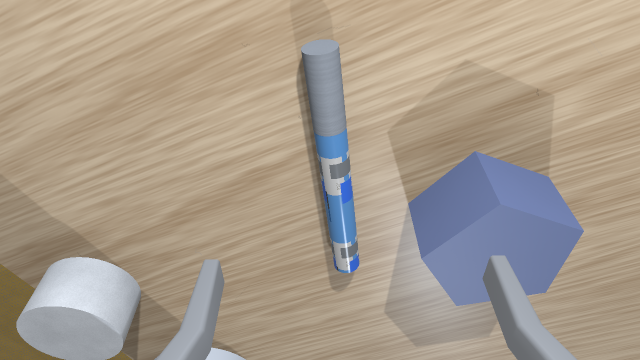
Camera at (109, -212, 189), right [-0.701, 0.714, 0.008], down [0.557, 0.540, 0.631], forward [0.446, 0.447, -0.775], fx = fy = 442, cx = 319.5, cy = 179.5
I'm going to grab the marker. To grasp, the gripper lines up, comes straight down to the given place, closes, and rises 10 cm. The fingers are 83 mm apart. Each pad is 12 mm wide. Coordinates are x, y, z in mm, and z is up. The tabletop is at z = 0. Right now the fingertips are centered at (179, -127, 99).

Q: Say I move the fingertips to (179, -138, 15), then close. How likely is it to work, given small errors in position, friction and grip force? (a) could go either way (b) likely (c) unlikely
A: c

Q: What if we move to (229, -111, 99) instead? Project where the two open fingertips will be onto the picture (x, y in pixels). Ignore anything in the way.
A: (177, 351) and (395, 348)

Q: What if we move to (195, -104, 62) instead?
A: (259, 245) and (457, 242)

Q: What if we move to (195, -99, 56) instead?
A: (268, 240) and (460, 238)
